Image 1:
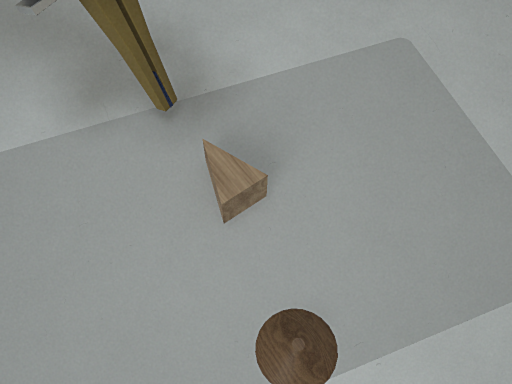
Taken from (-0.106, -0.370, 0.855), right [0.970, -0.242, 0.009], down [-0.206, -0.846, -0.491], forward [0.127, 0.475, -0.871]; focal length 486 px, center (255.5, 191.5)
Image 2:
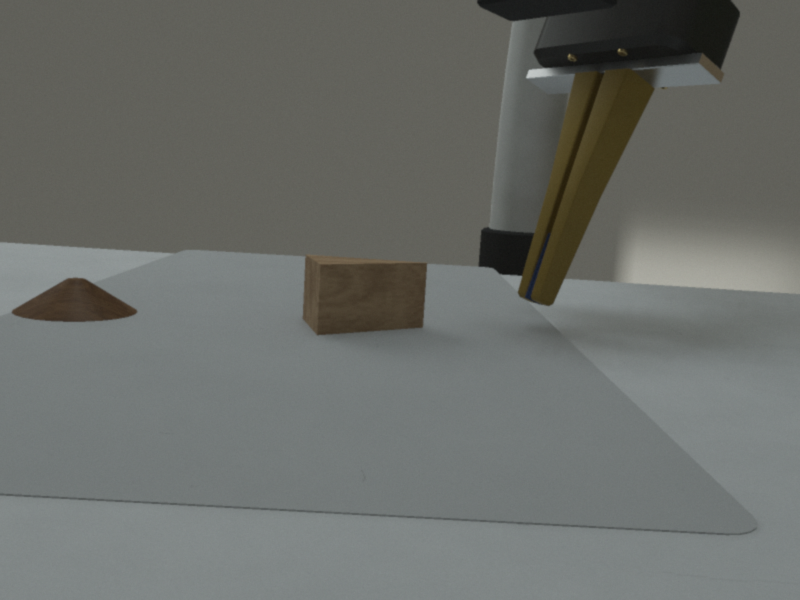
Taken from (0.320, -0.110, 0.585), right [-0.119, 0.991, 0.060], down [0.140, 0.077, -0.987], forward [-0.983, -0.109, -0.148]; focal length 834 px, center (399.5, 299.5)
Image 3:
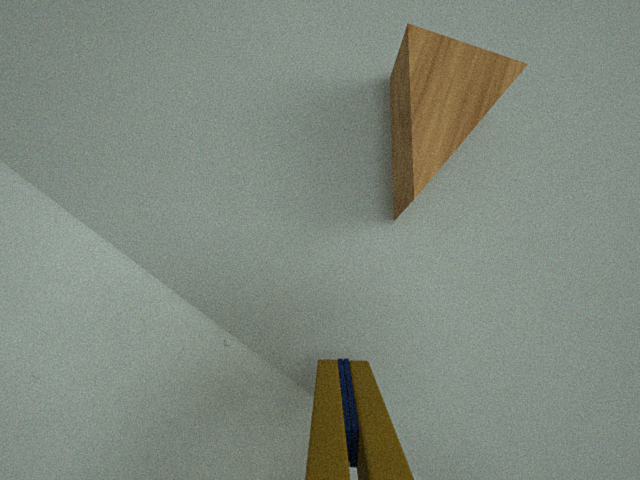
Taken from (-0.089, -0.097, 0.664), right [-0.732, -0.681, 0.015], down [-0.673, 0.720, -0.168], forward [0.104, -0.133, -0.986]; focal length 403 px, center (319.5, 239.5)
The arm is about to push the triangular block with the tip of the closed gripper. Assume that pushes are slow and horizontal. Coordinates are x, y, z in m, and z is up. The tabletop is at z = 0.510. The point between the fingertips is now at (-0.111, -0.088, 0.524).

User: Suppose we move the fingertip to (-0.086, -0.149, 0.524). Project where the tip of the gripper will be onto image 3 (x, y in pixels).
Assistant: (406, 195)

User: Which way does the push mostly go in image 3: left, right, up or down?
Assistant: up

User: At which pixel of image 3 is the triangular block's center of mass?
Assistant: (435, 116)

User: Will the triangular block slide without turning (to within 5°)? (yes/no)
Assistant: yes

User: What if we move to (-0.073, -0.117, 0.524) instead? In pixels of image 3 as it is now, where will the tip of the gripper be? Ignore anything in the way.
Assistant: (318, 235)
